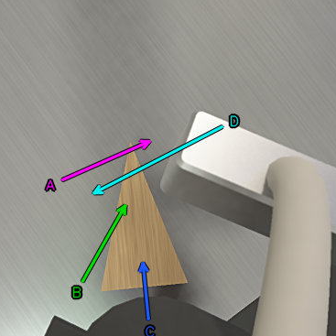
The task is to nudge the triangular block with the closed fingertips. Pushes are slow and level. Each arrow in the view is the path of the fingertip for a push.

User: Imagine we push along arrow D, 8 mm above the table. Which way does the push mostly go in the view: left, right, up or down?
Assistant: left

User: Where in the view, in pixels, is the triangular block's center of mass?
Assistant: (139, 236)

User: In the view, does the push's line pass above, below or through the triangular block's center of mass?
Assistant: Above it

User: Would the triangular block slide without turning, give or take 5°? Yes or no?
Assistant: No
